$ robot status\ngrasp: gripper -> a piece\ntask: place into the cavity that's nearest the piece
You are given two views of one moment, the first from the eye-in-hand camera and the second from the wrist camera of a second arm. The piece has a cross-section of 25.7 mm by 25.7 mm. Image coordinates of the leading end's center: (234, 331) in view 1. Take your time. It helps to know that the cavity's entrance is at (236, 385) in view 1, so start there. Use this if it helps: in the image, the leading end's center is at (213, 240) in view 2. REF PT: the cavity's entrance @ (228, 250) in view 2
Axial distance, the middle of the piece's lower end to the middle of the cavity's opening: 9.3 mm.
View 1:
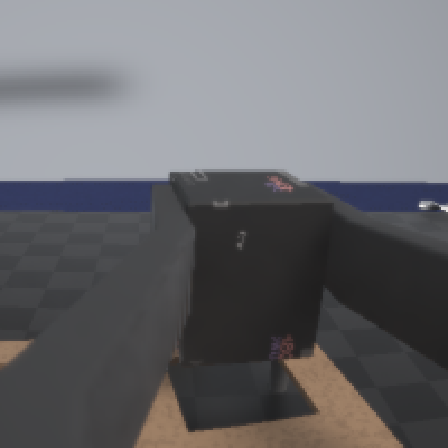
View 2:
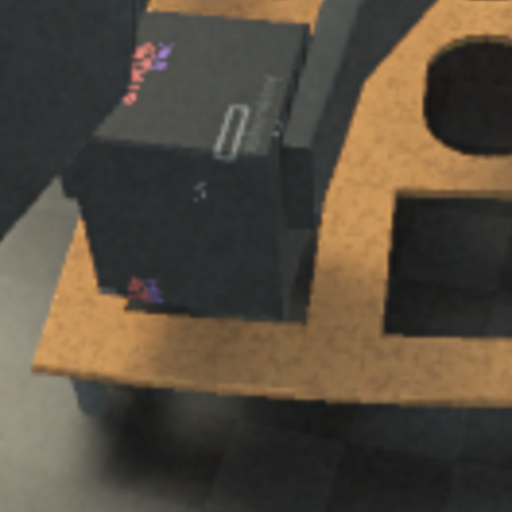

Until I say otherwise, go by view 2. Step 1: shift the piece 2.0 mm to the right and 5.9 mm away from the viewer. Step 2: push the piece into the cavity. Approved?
No. Twist the piece 4° anticlockwise, as seen from its top. Then make that move, and slide it straight in.
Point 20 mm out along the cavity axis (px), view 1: (246, 298)
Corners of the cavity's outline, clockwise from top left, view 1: (162, 358), (273, 347), (320, 413), (187, 432)
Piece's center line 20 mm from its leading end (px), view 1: (241, 241)
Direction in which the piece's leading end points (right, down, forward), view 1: [0.02, 0.97, 0.25]
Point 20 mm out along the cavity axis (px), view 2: (217, 157)
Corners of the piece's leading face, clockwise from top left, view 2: (153, 169), (315, 188), (281, 318), (105, 294)
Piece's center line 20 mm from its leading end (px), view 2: (199, 141)
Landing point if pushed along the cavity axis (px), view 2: (219, 281)
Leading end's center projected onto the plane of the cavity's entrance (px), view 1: (230, 369)
